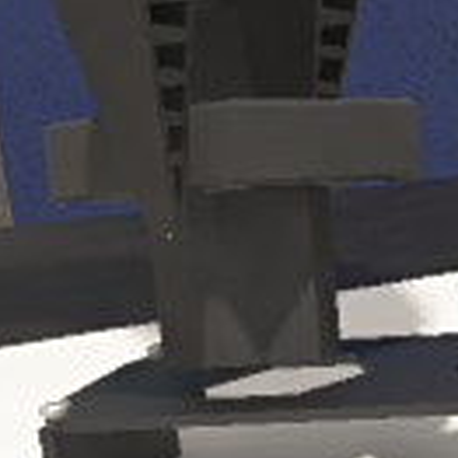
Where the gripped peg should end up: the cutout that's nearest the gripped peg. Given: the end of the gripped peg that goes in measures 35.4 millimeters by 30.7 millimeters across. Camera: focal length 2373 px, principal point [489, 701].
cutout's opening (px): [283, 375]
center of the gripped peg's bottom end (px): [253, 360]
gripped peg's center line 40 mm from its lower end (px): [234, 147]
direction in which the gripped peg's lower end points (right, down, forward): [0.07, 0.98, 0.20]
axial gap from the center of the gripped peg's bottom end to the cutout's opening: 3.0 mm
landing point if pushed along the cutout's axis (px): [256, 376]
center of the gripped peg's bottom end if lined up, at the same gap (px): [281, 359]
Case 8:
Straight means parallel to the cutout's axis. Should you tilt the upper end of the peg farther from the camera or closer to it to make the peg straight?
closer
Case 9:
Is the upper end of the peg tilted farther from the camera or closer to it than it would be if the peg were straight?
farther
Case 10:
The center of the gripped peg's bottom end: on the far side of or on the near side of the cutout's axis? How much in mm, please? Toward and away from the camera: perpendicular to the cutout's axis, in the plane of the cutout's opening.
Can't tell exactly from this view: somewhere between 1.0 mm to the near side and 13.0 mm to the far side. I'd look again from closer, or from another side.
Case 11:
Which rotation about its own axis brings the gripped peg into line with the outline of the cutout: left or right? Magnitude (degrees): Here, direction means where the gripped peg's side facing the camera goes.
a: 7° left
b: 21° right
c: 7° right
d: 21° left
b
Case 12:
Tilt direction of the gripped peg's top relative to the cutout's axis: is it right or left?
right
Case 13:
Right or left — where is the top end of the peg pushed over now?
It is pushed over to the right.
